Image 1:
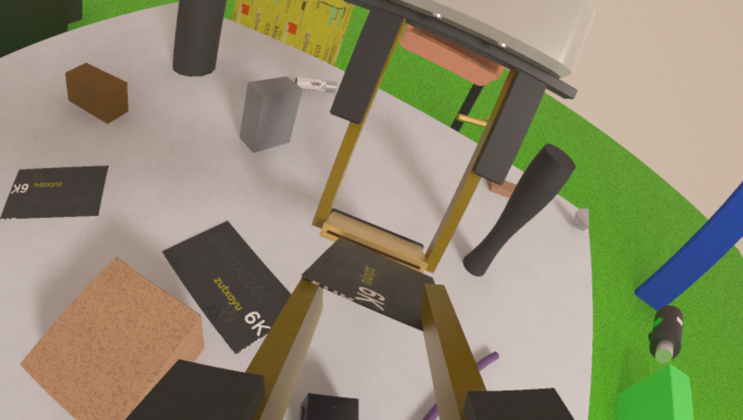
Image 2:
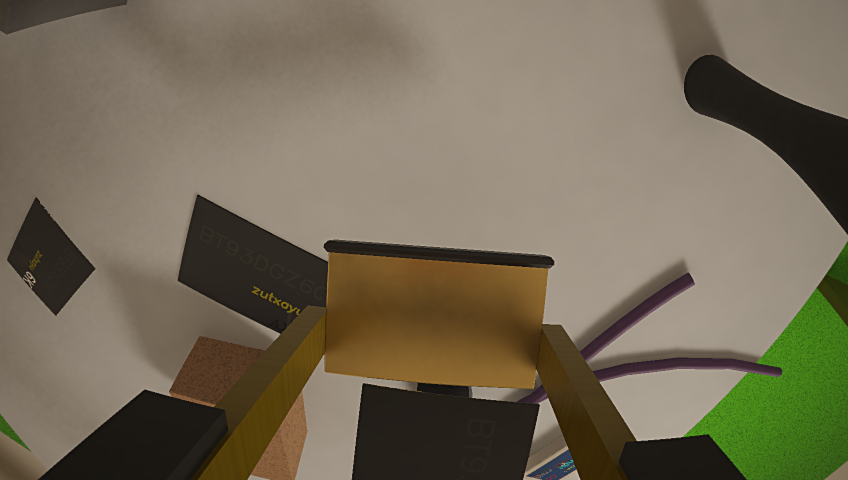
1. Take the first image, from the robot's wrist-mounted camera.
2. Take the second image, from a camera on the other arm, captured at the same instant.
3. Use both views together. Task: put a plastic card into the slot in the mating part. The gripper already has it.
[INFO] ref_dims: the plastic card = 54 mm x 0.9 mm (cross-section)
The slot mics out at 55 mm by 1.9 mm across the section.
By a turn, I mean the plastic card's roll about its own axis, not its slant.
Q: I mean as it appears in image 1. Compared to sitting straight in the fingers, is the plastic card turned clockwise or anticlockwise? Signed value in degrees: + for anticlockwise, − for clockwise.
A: -20

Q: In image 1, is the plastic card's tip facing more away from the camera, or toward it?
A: Away
